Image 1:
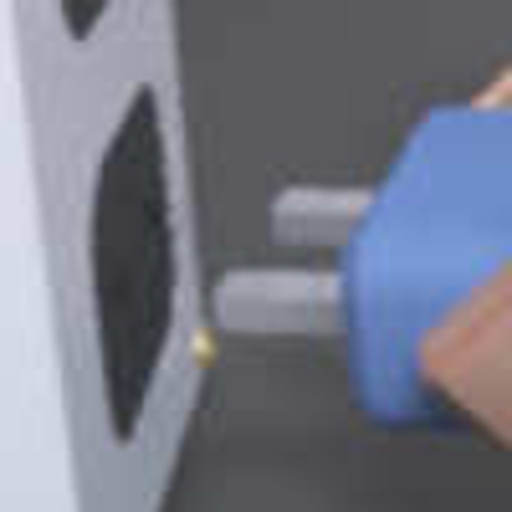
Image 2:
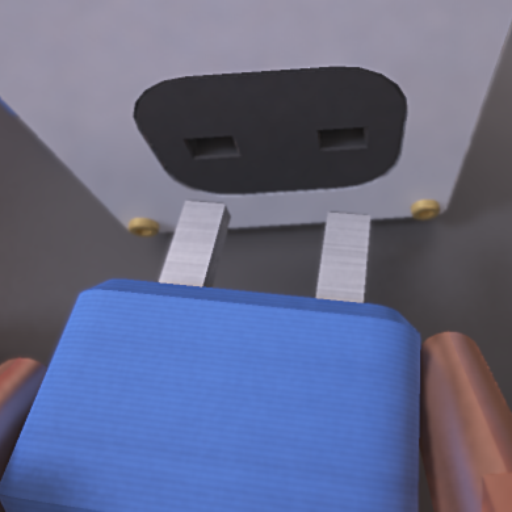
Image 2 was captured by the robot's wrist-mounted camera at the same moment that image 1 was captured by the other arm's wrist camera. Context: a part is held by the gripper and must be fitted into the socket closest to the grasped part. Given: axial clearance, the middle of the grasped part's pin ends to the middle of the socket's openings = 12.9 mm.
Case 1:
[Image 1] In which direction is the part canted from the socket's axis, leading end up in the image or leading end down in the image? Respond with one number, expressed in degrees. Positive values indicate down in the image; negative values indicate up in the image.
-2

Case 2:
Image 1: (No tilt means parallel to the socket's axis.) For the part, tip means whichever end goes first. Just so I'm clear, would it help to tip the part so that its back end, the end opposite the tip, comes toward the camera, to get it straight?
No

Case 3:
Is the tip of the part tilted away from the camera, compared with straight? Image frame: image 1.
Yes

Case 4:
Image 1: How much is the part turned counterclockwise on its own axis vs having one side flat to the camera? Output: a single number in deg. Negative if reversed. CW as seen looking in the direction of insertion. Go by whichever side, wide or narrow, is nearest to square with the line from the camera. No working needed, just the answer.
26

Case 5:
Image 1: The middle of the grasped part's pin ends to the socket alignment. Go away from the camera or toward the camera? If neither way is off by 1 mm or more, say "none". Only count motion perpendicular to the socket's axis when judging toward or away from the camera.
none

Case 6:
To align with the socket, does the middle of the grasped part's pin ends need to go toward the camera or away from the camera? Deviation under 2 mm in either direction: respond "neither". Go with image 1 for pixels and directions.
neither
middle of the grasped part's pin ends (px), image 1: (249, 256)
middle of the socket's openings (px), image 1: (137, 259)
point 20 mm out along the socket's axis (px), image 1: (312, 256)
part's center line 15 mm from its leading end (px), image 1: (379, 259)
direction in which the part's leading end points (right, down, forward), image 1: [-0.92, -0.01, 0.39]
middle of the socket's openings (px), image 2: (277, 143)
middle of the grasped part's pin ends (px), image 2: (278, 211)
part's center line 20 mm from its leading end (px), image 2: (251, 344)
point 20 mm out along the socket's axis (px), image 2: (276, 255)
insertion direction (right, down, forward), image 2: [-0.05, -0.86, 0.52]
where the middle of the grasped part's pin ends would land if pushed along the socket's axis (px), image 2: (279, 143)
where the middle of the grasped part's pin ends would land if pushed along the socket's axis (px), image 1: (138, 258)
